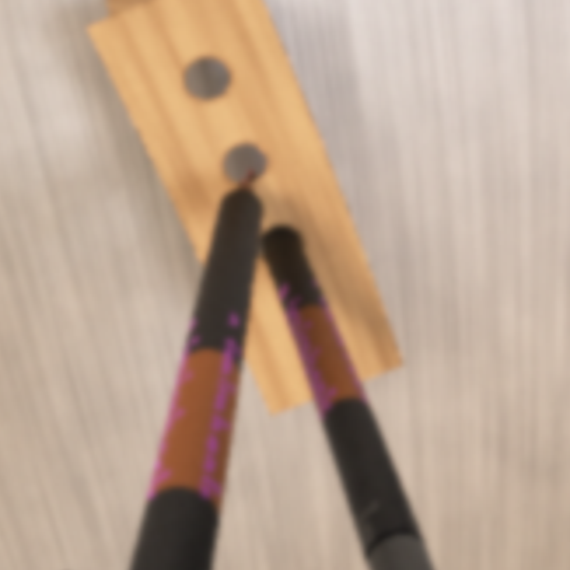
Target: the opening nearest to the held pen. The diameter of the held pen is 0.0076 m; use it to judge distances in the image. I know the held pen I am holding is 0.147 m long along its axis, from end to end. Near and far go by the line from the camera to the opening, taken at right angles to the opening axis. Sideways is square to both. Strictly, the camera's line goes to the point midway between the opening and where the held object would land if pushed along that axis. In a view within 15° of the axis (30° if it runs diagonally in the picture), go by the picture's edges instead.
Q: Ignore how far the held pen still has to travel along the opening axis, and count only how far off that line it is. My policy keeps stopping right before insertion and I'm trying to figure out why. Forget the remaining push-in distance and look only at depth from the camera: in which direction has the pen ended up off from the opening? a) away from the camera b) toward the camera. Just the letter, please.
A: a
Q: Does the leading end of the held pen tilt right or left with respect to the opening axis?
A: Right
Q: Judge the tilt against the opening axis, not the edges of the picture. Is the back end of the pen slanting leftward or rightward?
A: It slants leftward.
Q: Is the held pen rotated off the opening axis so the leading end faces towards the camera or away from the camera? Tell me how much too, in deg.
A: 5 deg away
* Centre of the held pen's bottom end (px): (246,179)
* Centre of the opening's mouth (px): (246,165)
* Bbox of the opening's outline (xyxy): [224, 145, 268, 186]
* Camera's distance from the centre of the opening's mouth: 19.7 cm
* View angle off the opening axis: 21 deg
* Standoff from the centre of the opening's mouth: 1 mm
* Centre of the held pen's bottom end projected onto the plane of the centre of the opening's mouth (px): (246,177)
